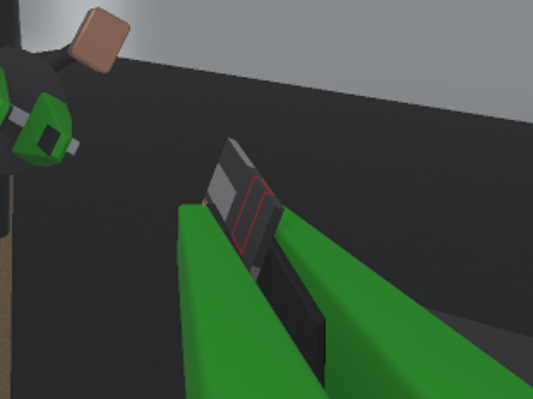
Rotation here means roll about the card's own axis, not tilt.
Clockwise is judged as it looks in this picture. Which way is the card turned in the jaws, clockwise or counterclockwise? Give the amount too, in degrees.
20° clockwise
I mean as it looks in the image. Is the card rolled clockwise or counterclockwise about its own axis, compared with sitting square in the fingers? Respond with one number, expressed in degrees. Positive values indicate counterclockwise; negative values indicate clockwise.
-20
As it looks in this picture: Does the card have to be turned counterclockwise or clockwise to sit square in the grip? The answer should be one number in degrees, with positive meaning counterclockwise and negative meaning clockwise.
20
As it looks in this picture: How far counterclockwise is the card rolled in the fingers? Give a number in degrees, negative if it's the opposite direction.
-20
